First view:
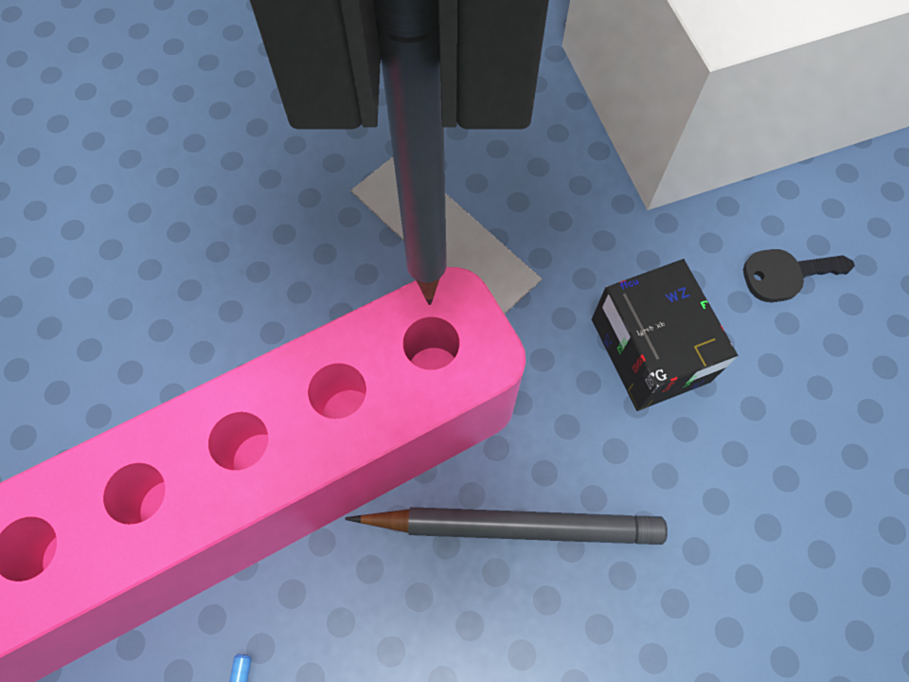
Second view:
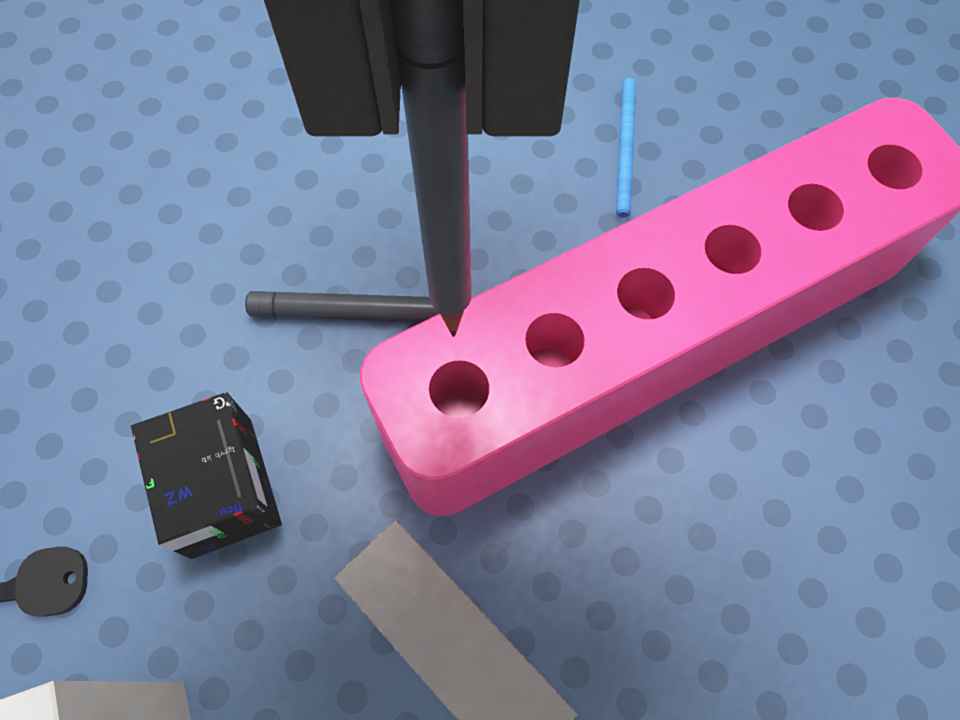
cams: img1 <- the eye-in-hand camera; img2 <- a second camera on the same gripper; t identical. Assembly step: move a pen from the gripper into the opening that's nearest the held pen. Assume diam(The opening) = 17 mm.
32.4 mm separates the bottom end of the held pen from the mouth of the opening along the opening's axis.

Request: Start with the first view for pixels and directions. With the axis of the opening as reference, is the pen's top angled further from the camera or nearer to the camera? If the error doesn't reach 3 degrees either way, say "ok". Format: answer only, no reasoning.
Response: ok
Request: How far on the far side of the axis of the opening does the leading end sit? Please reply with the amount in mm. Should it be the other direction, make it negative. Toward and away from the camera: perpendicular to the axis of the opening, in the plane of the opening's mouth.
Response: -1.8
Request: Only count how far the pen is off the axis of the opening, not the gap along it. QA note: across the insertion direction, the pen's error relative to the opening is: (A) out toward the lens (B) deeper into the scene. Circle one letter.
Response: A
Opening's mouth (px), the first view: x=431, y=343
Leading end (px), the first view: x=429, y=303
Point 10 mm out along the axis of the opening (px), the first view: x=430, y=330
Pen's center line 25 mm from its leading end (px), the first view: x=426, y=257
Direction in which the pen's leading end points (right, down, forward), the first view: [0.00, 0.37, 0.93]
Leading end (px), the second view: x=453, y=335
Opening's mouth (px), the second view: x=459, y=388
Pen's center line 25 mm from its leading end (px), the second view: x=449, y=287
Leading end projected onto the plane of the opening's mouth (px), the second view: x=457, y=382
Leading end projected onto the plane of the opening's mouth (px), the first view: x=433, y=348
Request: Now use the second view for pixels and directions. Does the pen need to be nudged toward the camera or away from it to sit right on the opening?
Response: Toward it
